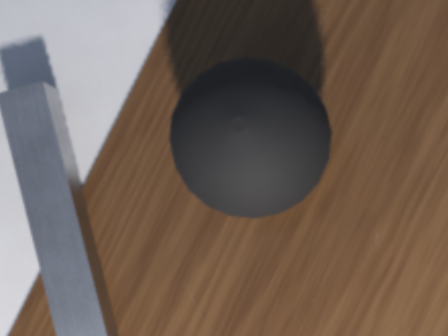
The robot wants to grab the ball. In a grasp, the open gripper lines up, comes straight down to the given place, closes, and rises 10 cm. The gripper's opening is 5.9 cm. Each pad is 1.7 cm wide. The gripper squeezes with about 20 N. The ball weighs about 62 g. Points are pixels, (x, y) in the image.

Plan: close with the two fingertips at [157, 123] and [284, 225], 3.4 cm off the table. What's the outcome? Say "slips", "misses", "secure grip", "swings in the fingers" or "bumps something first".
secure grip
